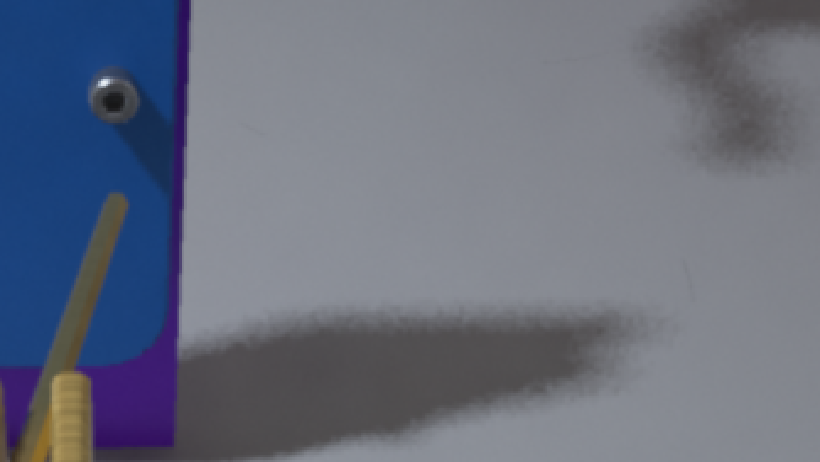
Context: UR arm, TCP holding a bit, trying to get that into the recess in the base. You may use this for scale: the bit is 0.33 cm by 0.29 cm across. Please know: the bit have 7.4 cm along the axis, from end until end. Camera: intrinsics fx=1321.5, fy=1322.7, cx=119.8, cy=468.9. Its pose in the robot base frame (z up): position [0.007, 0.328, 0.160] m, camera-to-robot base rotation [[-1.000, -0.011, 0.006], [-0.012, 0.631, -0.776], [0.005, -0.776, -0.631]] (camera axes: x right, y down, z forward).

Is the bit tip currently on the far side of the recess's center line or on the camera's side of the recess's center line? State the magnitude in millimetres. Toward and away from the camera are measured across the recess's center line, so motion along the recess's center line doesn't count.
3.5 mm to the far side
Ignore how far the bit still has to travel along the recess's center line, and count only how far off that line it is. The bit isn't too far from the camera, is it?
Yes, it is.
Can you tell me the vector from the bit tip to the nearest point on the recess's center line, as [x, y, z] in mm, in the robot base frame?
[0.0, 0.0, 3.5]
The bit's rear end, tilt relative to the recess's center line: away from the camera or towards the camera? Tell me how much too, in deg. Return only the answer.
5 deg towards
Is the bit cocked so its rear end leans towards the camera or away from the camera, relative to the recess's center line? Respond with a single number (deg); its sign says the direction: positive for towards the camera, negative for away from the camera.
5
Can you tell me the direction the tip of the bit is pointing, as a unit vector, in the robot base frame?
[-0.12, -0.99, -0.09]
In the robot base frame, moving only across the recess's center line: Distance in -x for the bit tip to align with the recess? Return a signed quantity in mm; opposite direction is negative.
0.0
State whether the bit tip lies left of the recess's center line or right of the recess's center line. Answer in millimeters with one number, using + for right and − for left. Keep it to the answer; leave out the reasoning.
-0.2
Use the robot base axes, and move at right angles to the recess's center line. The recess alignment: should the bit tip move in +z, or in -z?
+z
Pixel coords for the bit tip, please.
(116, 202)
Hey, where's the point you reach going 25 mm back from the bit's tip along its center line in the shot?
(88, 283)
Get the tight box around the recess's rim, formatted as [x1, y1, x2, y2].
[102, 92, 126, 113]
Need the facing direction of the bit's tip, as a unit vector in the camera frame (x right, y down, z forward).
[0.13, -0.55, 0.82]
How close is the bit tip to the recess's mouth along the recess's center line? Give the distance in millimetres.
24.5 mm
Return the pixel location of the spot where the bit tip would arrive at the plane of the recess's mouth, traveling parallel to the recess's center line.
(113, 125)
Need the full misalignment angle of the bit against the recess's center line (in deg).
10
